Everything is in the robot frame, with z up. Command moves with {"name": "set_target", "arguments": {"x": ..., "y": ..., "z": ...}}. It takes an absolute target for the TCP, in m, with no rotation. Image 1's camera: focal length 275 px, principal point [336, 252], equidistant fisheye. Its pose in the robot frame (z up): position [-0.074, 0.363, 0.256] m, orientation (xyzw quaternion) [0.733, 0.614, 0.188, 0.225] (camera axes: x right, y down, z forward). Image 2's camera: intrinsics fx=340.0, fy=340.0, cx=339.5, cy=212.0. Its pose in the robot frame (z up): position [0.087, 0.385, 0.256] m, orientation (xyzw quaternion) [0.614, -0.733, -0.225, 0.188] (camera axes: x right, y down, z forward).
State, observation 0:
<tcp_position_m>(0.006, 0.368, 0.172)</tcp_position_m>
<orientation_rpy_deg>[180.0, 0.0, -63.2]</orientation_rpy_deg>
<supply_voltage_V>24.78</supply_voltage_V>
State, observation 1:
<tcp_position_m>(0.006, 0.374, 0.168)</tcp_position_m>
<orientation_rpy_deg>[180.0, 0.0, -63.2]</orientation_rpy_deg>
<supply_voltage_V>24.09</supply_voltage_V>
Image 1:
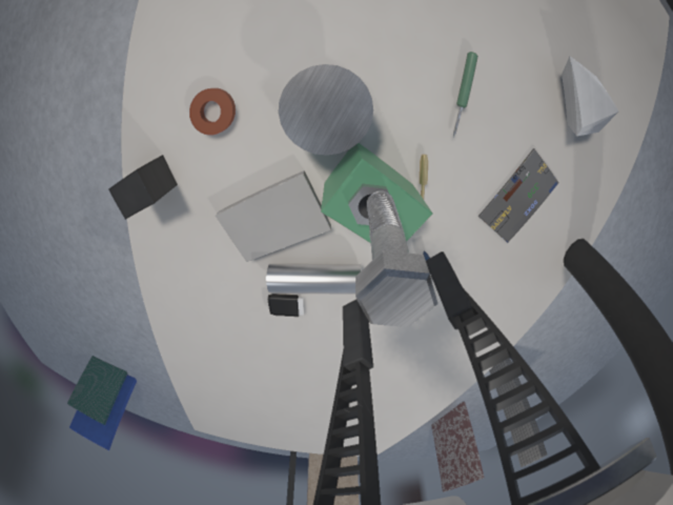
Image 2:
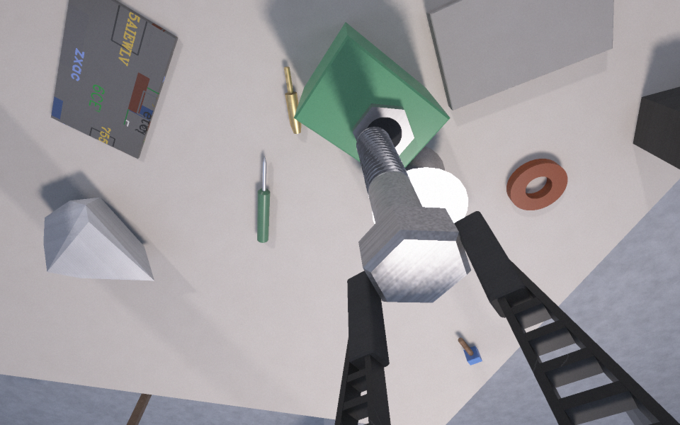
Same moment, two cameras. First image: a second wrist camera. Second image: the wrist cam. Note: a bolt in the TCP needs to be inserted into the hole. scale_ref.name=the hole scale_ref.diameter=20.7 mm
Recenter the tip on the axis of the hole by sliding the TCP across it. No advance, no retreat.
{"name": "set_target", "arguments": {"x": 0.009, "y": 0.368, "z": 0.168}}
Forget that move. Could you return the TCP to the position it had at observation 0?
{"name": "set_target", "arguments": {"x": 0.006, "y": 0.368, "z": 0.172}}
